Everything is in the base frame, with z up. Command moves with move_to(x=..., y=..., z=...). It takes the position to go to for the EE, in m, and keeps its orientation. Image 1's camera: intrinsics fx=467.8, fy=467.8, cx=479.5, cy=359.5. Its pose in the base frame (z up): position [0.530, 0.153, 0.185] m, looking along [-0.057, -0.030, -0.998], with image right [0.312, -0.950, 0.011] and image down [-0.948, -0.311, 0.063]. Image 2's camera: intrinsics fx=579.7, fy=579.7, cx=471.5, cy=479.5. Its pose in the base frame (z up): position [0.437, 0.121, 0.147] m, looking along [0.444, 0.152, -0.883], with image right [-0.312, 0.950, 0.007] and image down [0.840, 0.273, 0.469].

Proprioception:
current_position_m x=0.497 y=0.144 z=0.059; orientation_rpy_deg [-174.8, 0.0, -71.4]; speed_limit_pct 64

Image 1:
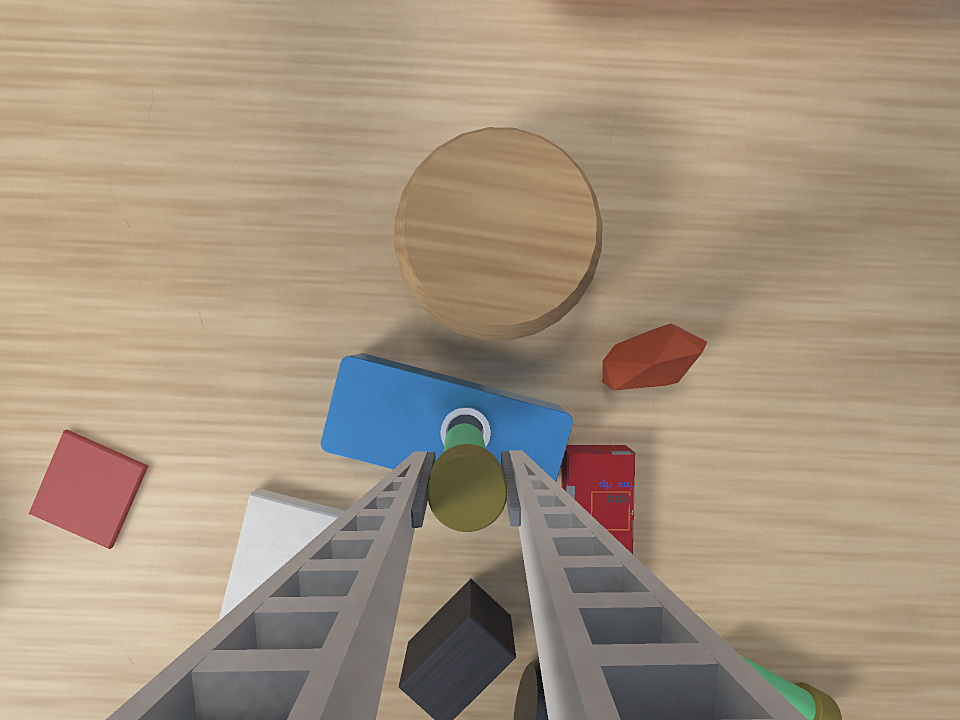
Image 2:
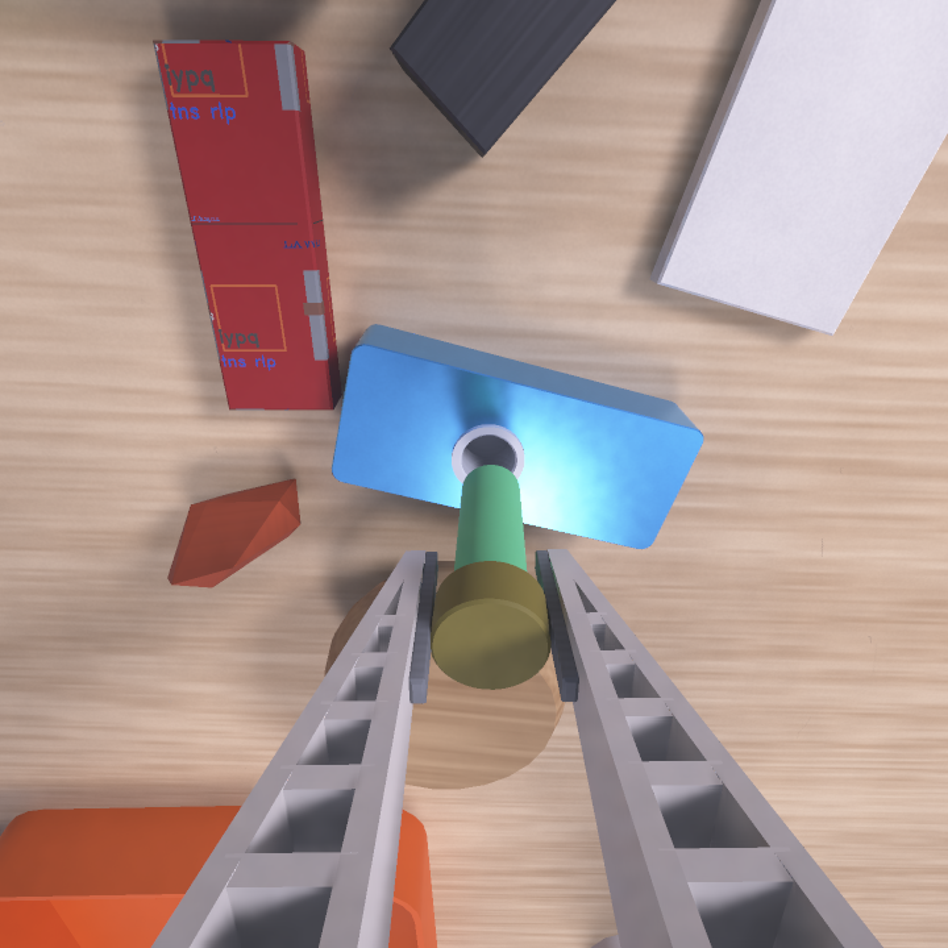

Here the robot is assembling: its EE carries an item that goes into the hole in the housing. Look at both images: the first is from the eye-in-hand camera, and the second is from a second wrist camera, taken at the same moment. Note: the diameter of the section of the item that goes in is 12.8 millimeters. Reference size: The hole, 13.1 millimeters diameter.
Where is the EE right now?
x=0.497 y=0.144 z=0.059
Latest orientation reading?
[-174.8, 0.0, -71.4]
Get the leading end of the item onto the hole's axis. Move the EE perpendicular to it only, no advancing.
move_to(x=0.497, y=0.144, z=0.059)
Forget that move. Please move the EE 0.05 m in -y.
move_to(x=0.497, y=0.094, z=0.059)
